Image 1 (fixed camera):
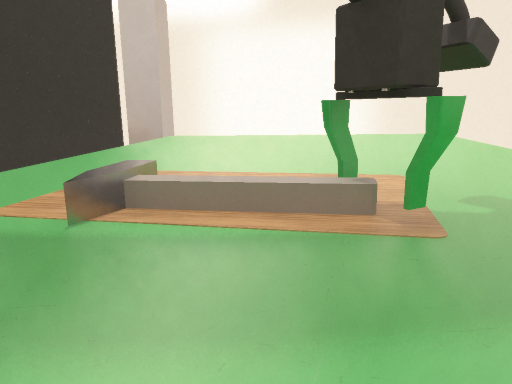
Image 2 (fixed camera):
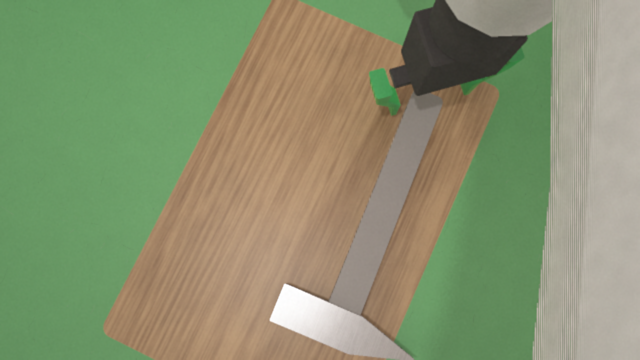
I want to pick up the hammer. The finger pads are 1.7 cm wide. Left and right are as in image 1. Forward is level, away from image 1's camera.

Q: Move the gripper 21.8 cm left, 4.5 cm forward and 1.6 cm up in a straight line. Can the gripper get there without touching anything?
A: No.
